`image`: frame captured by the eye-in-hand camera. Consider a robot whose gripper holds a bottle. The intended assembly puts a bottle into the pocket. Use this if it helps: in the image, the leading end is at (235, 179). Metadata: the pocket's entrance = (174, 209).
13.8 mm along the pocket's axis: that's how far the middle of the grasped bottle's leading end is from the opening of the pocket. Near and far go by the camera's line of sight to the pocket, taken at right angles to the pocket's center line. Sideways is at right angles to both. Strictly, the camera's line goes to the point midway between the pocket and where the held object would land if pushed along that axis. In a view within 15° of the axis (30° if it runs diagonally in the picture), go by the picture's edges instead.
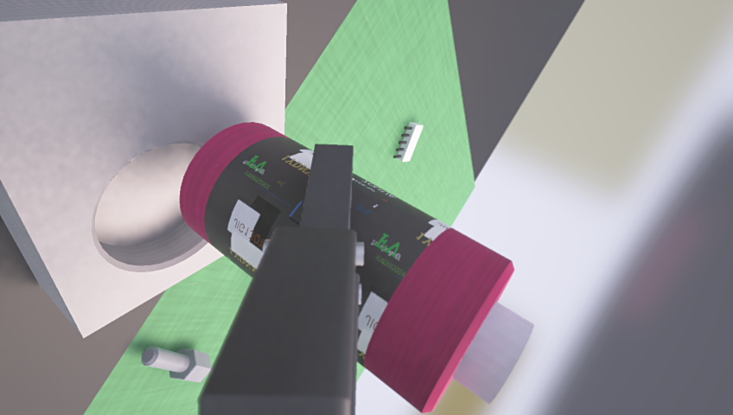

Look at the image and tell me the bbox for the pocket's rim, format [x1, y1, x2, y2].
[98, 145, 232, 268]
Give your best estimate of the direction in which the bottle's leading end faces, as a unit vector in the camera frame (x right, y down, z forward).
[-0.79, -0.46, 0.39]
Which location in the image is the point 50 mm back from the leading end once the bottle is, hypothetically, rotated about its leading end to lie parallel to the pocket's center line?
(323, 238)
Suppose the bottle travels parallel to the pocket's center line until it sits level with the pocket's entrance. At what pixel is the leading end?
(215, 166)
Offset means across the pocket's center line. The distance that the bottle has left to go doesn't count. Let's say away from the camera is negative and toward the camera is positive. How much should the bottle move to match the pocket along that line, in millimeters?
+1.6 mm
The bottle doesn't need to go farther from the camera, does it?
No, it doesn't.
